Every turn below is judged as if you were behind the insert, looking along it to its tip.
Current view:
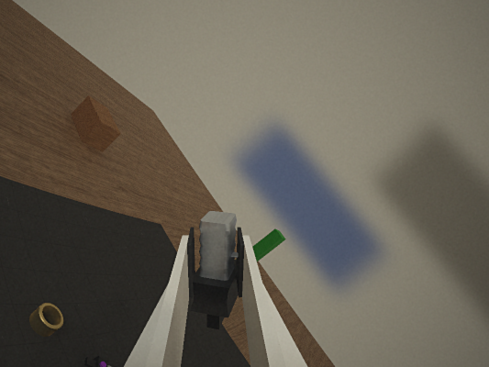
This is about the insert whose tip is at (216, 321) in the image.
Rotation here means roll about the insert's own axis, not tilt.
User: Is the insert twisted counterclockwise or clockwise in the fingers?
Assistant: Clockwise

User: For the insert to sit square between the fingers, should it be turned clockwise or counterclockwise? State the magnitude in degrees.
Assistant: Counterclockwise, 16.2 deg
